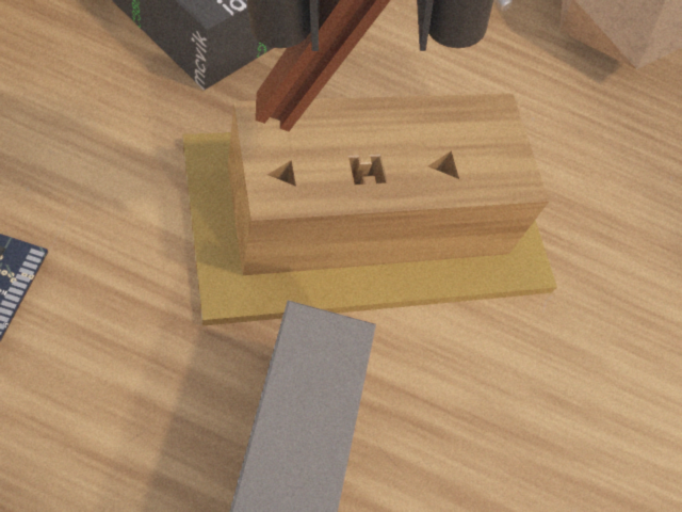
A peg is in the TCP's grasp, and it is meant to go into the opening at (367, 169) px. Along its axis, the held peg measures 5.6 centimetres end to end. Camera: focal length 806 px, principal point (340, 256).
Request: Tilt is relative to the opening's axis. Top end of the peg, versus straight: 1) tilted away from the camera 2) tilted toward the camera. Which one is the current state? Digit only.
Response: 1
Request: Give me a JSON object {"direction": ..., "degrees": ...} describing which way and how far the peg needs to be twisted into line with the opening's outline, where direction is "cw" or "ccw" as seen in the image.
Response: {"direction": "ccw", "degrees": 10.0}
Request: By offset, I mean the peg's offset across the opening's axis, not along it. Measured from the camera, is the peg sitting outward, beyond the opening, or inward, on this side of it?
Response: Inward
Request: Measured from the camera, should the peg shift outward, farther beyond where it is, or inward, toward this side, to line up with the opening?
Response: Outward
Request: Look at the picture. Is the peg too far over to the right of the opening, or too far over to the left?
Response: left
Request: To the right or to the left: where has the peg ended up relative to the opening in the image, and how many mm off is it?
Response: To the left, 25.3 mm
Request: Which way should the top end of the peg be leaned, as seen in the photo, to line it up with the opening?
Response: Left
